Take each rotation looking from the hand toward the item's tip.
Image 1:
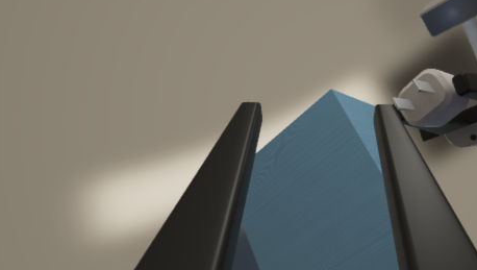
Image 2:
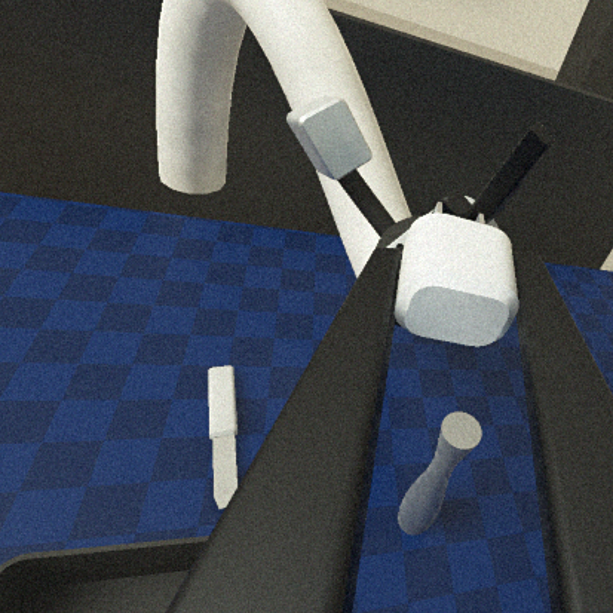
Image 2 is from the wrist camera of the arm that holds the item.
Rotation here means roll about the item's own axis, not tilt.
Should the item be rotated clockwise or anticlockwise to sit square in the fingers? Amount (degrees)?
16.6° anticlockwise

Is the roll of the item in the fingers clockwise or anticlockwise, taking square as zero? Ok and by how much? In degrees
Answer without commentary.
16.6° clockwise

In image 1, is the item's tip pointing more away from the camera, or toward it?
Toward
